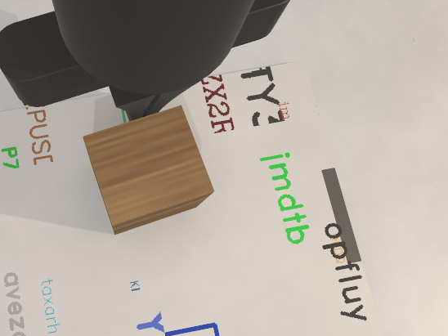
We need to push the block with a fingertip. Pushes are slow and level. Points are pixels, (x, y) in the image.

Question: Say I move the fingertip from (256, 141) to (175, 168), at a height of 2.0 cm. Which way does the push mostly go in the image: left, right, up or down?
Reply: left

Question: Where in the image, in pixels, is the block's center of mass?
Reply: (145, 175)

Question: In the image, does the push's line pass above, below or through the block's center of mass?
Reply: Through it

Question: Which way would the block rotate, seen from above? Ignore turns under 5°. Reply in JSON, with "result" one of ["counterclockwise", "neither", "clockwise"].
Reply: {"result": "neither"}
